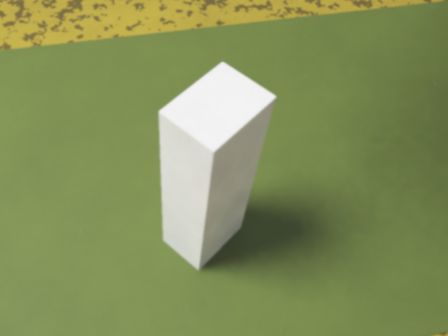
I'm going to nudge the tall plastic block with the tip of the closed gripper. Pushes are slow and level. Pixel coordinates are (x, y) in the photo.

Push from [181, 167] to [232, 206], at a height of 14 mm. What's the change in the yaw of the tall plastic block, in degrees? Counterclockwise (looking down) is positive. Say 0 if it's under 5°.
-55
